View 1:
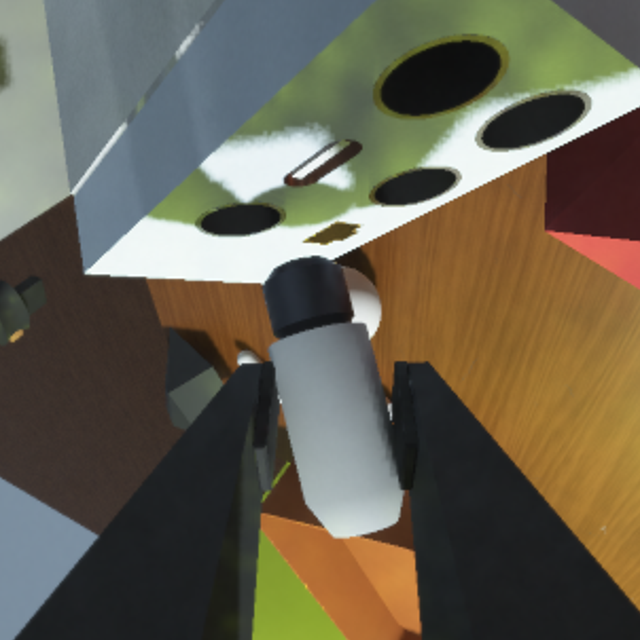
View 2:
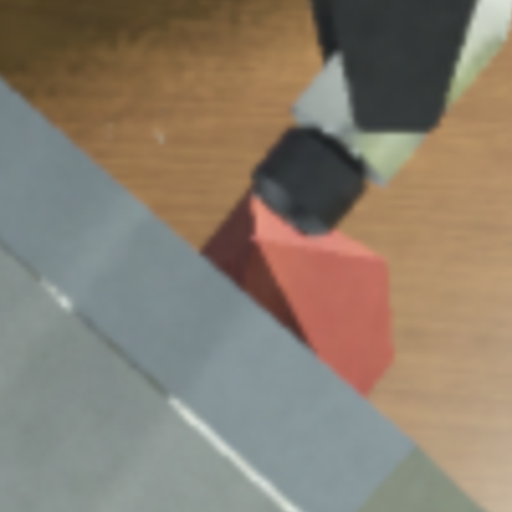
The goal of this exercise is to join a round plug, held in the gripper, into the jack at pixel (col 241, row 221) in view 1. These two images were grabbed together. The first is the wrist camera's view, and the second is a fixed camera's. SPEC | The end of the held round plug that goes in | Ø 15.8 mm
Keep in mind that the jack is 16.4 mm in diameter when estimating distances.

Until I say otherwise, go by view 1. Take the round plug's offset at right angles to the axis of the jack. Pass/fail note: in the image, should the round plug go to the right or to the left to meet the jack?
To the left

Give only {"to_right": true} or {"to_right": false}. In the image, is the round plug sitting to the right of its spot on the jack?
{"to_right": true}

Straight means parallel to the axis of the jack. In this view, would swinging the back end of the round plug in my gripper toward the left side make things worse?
No

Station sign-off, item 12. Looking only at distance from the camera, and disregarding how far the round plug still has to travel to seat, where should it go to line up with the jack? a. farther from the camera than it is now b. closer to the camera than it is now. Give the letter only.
a

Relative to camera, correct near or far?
Far

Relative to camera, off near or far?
Near
